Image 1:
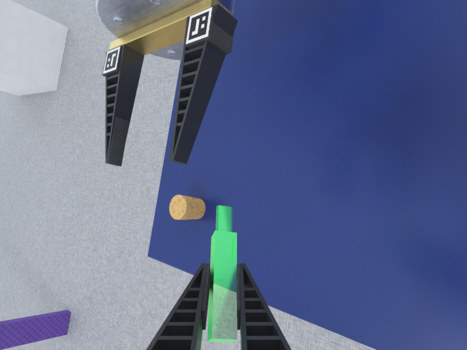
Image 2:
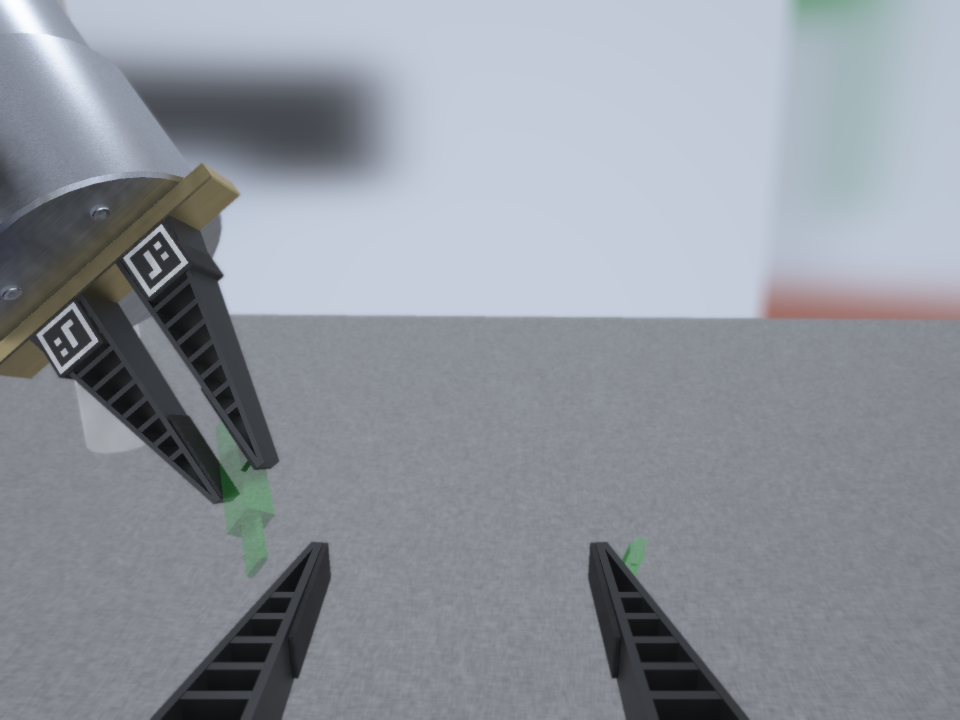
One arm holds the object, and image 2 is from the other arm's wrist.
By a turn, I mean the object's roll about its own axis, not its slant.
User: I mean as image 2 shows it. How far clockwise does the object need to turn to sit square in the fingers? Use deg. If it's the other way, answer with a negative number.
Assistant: 15.6
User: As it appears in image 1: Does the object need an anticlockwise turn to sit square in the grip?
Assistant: Yes
